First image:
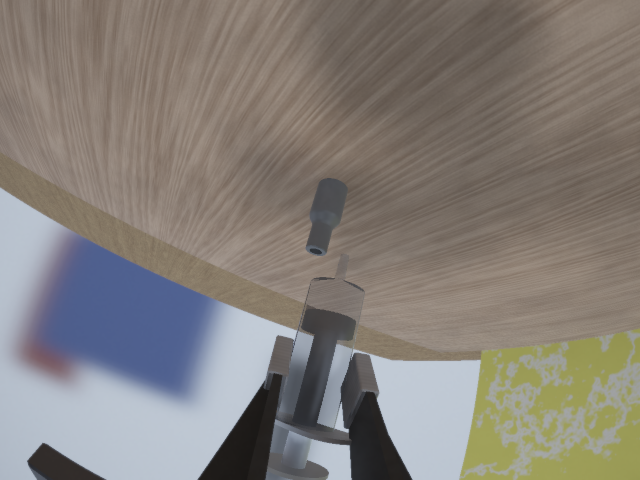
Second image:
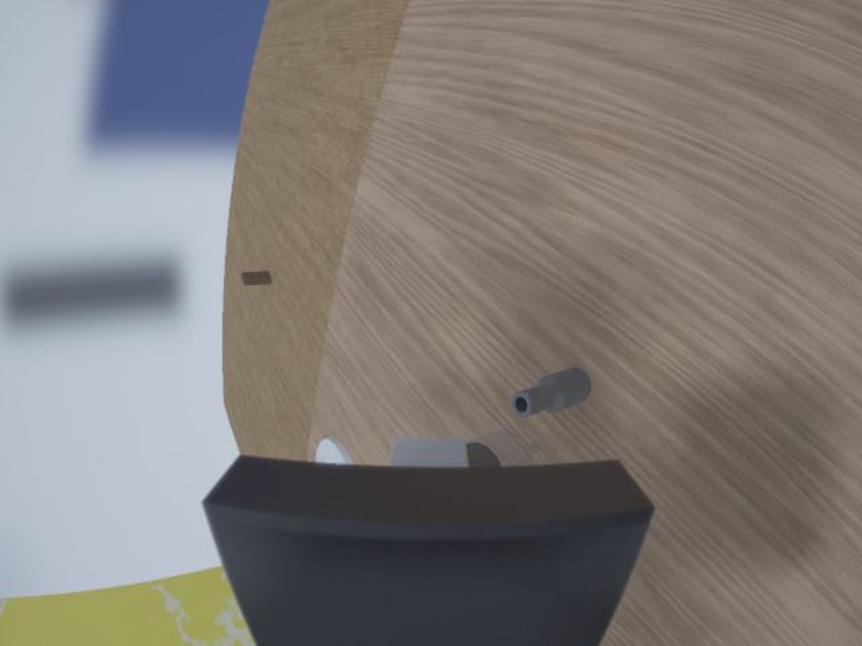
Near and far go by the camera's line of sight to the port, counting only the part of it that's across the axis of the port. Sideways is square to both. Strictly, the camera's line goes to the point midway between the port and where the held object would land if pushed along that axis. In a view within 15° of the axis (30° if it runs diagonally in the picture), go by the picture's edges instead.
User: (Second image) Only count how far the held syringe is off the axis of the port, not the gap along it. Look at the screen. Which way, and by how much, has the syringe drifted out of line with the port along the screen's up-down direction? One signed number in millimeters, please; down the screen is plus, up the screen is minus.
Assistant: +15 mm
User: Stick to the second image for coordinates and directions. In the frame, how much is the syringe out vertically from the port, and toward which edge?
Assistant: 15 mm, toward the bottom edge
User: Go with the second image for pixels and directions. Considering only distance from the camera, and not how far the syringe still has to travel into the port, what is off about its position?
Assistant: It is too close to the camera
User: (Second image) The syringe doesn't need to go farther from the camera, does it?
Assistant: Yes, it does.
